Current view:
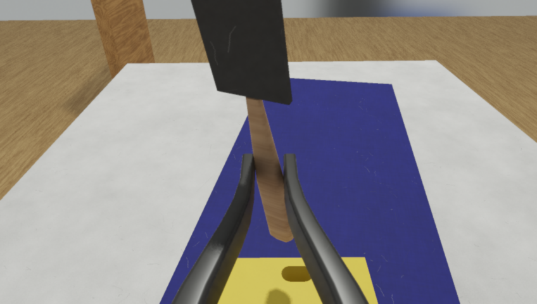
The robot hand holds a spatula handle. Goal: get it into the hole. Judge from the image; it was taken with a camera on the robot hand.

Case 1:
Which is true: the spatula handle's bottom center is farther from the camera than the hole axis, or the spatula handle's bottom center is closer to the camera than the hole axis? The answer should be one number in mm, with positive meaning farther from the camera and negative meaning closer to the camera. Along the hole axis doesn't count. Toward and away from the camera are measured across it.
1

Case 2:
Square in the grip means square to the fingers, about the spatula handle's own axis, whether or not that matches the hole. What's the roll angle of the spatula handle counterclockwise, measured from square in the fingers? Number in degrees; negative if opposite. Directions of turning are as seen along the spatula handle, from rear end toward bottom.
-27

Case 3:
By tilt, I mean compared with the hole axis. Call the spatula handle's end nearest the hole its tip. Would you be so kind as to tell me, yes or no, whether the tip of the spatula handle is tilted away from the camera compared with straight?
Yes

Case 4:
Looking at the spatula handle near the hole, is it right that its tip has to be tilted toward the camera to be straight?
Yes

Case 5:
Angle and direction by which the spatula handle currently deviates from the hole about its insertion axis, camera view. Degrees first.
28° clockwise

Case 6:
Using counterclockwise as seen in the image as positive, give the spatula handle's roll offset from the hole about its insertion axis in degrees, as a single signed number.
-28

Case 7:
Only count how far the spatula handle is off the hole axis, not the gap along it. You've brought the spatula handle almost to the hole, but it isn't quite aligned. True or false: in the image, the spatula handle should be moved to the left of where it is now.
False

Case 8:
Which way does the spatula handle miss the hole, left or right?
left

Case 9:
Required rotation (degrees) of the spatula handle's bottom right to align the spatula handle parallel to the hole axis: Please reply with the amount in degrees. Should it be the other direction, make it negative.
-7

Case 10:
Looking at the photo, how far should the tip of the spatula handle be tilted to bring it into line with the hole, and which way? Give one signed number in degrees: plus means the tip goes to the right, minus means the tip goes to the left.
-7°
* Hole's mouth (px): (297, 273)
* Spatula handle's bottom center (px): (282, 237)
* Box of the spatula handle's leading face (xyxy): [275, 233, 289, 242]
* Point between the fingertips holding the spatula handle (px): (269, 164)
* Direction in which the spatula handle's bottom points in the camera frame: [0.14, 0.71, 0.69]
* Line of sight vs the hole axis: 36°
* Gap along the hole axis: 29 mm
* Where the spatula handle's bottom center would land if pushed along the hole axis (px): (281, 271)
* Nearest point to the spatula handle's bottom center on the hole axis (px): (299, 239)
